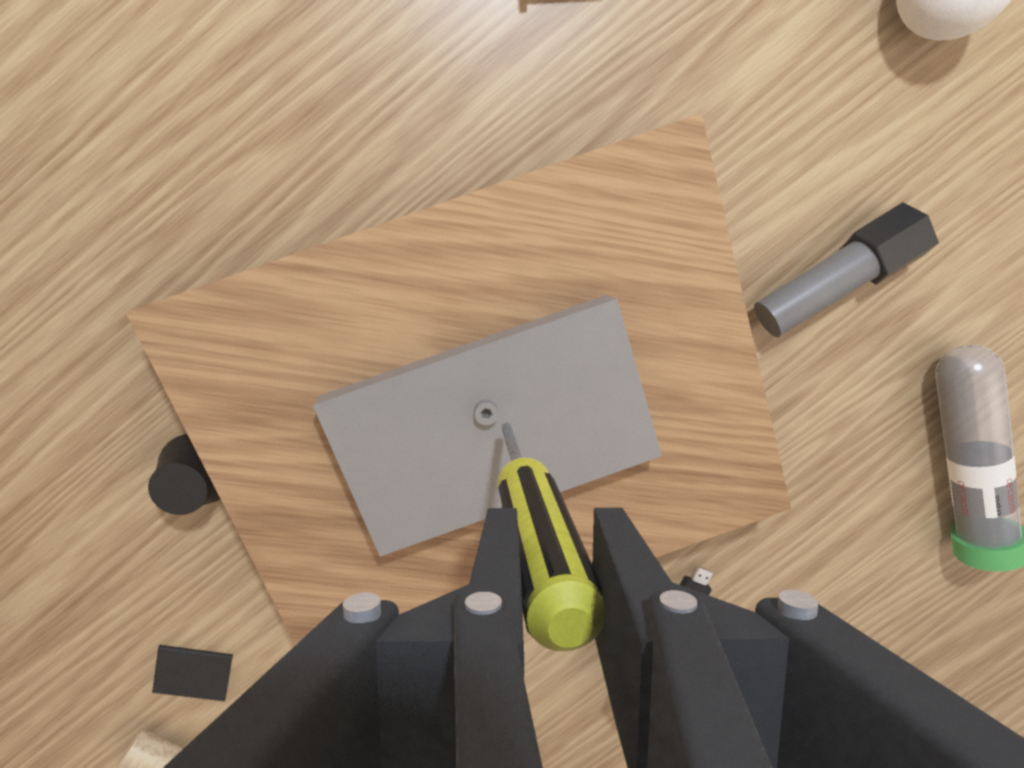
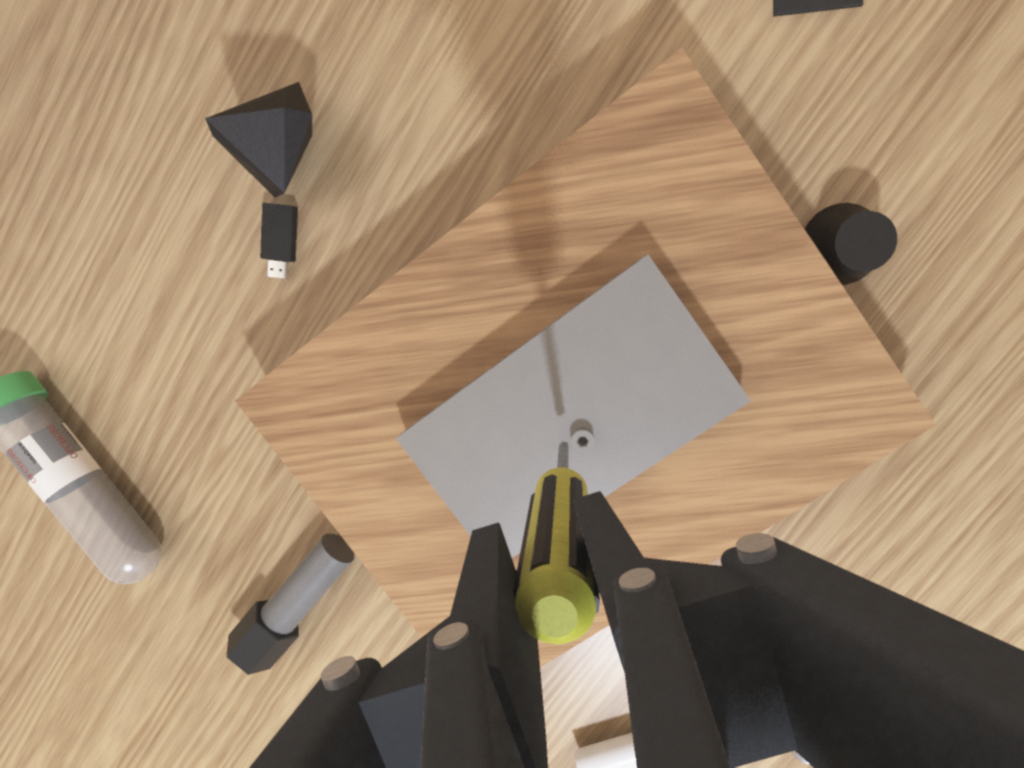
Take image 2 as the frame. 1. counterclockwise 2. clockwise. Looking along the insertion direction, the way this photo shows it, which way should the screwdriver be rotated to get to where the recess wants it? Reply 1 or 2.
1
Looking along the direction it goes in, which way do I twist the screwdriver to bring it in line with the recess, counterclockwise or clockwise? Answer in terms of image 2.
Twist it 19° counterclockwise.
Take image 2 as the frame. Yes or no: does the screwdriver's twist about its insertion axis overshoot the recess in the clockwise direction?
Yes
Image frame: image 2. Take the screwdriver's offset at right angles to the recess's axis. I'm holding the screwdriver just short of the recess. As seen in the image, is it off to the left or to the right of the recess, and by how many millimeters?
To the left, 6 mm
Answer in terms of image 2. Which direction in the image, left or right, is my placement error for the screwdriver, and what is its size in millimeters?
Left, 6 mm
